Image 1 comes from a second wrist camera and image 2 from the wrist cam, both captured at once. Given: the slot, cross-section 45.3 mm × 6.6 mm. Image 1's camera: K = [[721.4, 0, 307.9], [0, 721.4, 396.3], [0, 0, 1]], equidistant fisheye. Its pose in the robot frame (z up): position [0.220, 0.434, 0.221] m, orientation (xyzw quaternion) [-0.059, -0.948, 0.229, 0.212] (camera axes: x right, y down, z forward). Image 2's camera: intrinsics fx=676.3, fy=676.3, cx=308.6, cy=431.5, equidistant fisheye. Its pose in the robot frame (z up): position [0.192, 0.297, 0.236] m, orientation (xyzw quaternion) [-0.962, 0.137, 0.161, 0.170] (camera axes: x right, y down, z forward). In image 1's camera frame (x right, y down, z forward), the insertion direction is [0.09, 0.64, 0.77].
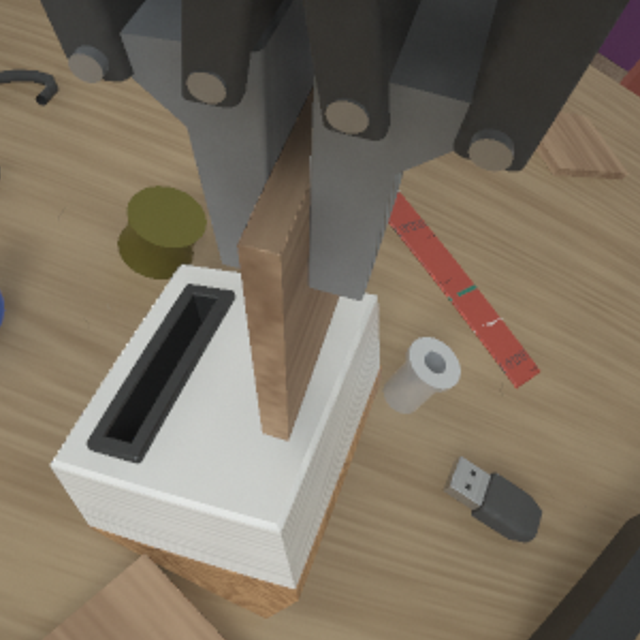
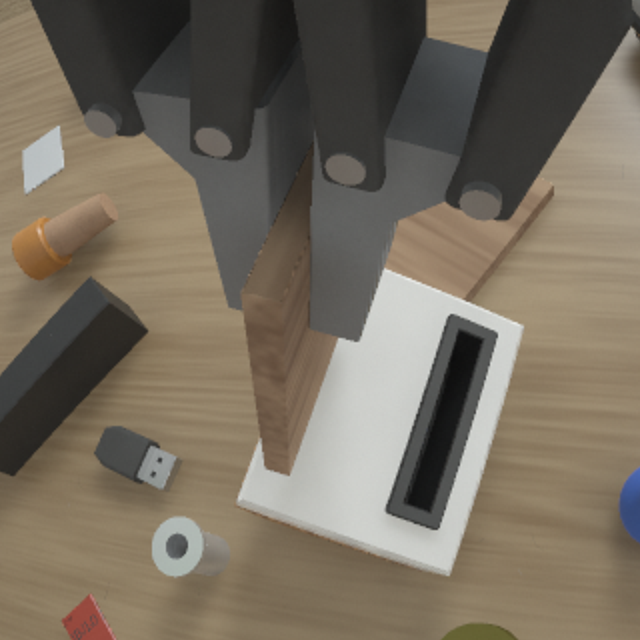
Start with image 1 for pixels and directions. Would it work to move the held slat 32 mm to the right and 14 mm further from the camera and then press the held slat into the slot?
Not yet. That move goes the wrong way. Tilt the held slat's rear end 17 deg further from the camera, pivoting on its leading end. Shift the held slat 32 mm to the left and 14 mm further from the camera. Then guide it straight in.
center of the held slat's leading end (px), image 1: (309, 342)
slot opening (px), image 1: (164, 361)
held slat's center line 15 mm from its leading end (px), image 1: (310, 305)
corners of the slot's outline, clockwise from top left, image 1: (193, 293), (216, 297), (130, 441), (105, 434)
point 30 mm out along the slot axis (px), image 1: (129, 260)
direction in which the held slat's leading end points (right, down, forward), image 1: [-0.01, 0.40, 0.92]
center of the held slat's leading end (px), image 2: (309, 383)
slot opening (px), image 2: (446, 418)
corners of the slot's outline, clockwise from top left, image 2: (459, 329), (483, 339), (430, 511), (404, 502)
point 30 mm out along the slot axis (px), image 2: (491, 395)
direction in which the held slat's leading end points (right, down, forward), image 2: [-0.01, 0.40, 0.92]
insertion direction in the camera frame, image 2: [-0.11, 0.13, 0.99]
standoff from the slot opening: 9 mm
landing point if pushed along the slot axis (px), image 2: (305, 391)
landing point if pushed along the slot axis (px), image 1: (313, 370)
